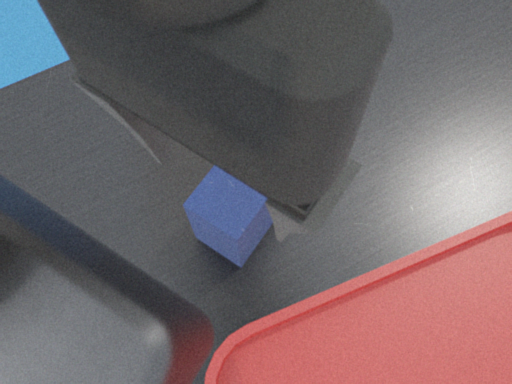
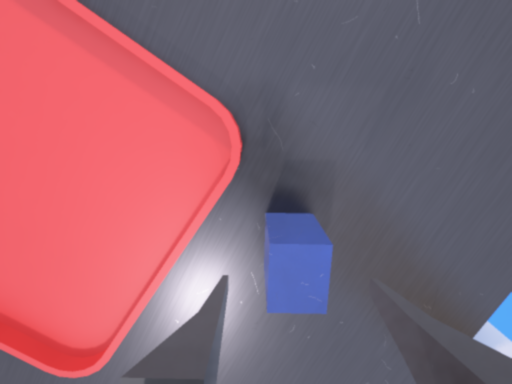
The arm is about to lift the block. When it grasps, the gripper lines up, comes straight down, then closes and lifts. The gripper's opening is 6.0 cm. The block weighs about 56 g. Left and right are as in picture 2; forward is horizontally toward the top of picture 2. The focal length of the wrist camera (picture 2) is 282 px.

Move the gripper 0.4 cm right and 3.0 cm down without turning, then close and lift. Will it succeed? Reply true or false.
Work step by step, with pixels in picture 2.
Open fingertips: (241, 251) and (354, 254)
Their height above the table: 4.3 cm
Way in: clear.
The fingers overlap it by 0.7 cm from their tips.
Width at the pads: 3.1 cm
Once gripped, the pads press on it head-on.
Weight: about 56 g
Center of mass: (292, 257), 1.2 cm horizontally from the middle of where it's gripped
The pads can hold that.
Answer: true

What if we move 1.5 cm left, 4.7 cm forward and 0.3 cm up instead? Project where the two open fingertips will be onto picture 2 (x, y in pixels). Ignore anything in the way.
(184, 173) and (344, 178)

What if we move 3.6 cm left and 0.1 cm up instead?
(143, 283) and (285, 286)

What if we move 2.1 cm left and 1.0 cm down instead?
(184, 269) and (315, 272)

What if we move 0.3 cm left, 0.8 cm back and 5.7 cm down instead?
(231, 243) and (326, 246)
